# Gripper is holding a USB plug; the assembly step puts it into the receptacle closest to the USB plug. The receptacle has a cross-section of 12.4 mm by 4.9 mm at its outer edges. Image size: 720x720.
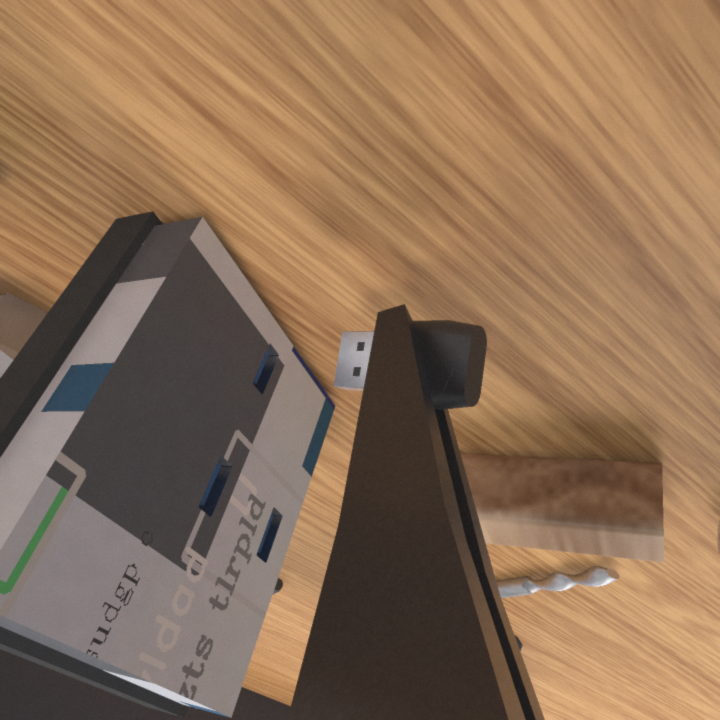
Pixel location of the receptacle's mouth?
[266, 368]

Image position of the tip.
[343, 360]

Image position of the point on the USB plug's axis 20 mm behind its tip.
[424, 363]

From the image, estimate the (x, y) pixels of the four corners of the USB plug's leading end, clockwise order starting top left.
[341, 330], [354, 335], [345, 389], [332, 386]

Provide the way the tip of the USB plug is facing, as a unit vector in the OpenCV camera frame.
[-0.79, -0.04, 0.61]

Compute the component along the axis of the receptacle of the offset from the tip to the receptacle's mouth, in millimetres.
25.4 mm

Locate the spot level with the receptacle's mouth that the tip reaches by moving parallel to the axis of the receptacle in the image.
[247, 365]

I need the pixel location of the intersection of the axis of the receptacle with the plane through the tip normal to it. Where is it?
[359, 364]

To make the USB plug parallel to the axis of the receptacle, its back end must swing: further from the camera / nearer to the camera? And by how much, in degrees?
Further, 10°

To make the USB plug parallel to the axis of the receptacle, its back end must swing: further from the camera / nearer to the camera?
Further

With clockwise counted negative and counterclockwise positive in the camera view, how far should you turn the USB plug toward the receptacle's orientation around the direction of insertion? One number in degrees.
-26°

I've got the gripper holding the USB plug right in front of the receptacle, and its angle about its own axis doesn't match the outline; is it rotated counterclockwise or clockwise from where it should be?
It's rotated 26° counterclockwise from where it should be.

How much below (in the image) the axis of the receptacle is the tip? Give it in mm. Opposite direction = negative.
-1.1

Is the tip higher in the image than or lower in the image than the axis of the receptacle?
Higher

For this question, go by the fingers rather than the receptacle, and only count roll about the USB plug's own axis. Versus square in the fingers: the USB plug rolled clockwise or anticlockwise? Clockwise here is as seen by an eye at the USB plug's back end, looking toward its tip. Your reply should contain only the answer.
Anticlockwise

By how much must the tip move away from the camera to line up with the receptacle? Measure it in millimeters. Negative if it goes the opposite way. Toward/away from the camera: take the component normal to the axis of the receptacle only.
7.4
